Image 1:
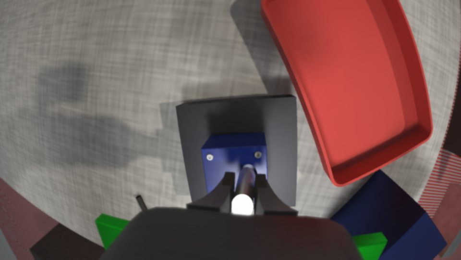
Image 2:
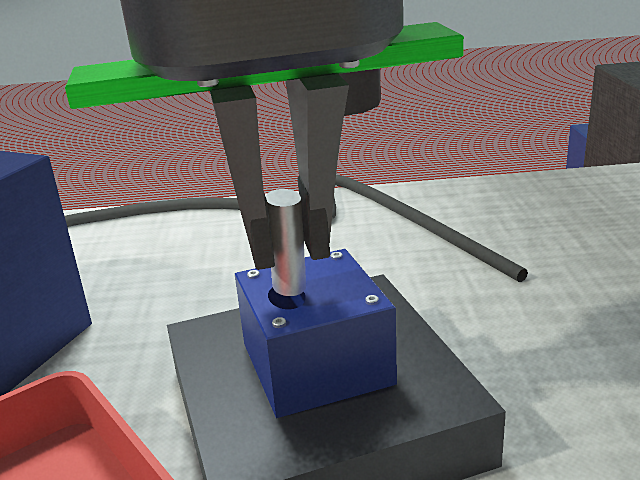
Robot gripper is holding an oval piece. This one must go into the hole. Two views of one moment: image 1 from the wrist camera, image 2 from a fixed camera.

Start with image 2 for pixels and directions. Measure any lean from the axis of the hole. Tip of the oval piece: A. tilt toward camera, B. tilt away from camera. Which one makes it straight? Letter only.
B
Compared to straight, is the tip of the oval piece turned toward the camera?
Yes
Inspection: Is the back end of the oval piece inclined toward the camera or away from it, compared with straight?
The back end is inclined 3.0° away from the camera.
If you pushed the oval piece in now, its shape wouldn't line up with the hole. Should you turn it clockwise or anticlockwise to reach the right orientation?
Turn it anticlockwise.
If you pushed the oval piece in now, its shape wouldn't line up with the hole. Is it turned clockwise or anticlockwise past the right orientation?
It's turned clockwise past it.
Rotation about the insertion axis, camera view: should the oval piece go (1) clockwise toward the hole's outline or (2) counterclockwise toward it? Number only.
2
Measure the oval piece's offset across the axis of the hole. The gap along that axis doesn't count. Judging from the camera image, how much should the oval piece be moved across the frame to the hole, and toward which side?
1.2 mm toward the left
